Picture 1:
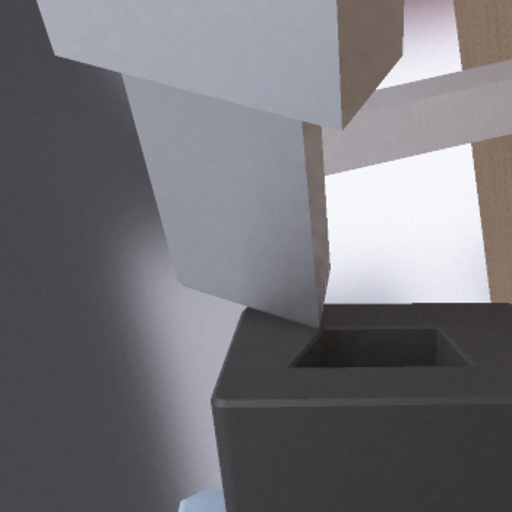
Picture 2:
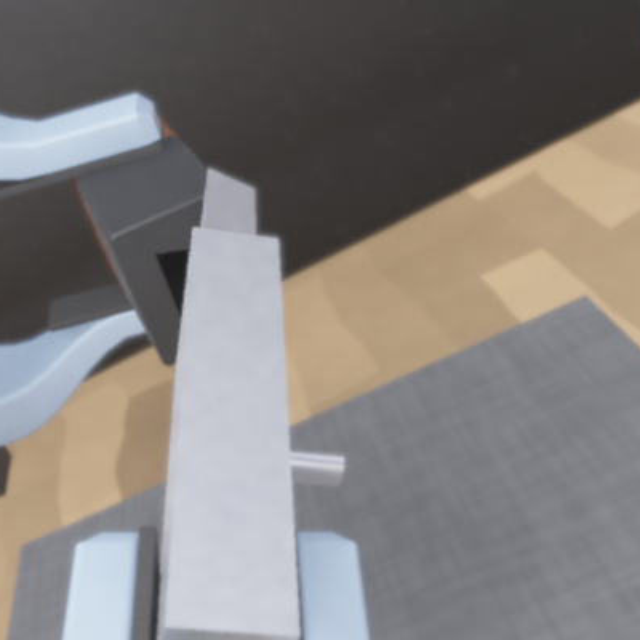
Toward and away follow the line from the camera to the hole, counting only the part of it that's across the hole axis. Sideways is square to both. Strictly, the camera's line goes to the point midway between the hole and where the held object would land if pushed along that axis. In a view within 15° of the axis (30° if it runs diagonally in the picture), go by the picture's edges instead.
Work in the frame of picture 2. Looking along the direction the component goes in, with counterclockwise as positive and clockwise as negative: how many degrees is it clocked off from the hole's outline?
-23°
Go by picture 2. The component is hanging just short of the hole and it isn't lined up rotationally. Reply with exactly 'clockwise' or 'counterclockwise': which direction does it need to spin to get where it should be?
counterclockwise
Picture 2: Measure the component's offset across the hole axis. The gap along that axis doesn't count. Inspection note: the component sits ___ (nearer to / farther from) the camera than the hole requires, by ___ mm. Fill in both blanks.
Nearer to, 8 mm
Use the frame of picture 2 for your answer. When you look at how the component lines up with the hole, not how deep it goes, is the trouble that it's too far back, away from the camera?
No
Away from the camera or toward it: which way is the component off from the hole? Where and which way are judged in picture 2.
toward
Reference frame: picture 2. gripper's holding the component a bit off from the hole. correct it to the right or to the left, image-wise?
to the left
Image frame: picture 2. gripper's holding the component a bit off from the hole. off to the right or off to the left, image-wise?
to the right
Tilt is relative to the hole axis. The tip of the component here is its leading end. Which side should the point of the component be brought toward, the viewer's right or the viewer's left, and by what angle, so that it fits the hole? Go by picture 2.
The viewer's left, 21°
